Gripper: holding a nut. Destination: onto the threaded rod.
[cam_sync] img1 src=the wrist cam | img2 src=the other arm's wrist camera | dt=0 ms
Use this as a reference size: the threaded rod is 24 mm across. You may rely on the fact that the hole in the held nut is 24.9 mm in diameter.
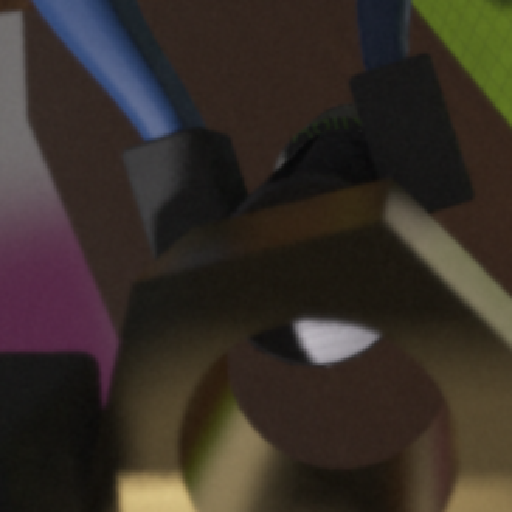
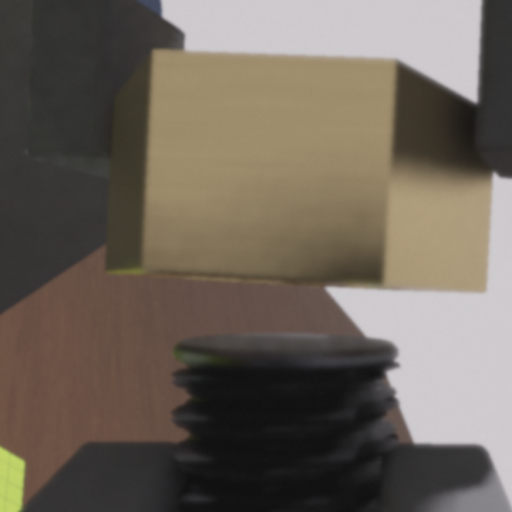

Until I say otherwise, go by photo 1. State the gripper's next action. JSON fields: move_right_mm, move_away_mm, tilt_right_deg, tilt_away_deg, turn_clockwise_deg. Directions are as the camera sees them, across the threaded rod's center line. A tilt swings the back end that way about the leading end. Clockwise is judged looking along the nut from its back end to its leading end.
{"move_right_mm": -5.5, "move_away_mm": -8.0, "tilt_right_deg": 1, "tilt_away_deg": -2, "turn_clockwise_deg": 0}
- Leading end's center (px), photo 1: (338, 365)
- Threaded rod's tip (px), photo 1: (312, 273)
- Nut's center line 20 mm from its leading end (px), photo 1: (318, 453)
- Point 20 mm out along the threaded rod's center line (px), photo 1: (293, 326)
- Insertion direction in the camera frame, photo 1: [-0.01, -0.15, 0.99]
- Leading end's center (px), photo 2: (293, 283)
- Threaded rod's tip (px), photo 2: (287, 341)
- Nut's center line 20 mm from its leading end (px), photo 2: (302, 109)
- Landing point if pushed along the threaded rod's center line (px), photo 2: (292, 334)
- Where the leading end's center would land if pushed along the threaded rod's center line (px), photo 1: (341, 348)
